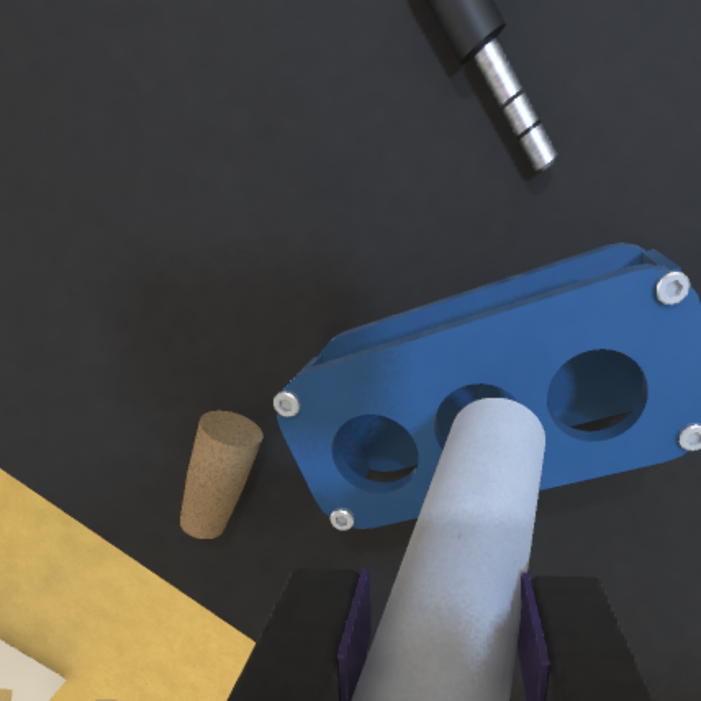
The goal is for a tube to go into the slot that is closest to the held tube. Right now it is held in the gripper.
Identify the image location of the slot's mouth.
[480, 427]
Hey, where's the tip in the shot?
[498, 436]
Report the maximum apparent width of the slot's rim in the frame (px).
93
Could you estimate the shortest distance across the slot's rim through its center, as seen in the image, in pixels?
85
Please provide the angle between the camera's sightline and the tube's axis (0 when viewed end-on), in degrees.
35
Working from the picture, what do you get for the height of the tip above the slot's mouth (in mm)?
11.8
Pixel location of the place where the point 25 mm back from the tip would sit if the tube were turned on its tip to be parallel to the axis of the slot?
[494, 491]
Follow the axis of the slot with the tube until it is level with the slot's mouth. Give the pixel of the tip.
[499, 416]
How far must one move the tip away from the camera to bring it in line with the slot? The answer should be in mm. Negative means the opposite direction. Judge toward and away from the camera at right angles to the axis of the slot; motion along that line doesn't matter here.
+3.6
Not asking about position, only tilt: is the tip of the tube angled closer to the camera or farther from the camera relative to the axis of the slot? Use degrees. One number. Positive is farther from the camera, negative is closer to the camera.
-10
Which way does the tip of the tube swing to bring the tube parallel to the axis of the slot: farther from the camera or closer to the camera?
farther
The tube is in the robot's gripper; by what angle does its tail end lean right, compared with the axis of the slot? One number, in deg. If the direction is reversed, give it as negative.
-6
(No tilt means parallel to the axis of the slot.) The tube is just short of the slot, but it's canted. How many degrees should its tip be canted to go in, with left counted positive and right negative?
+6°
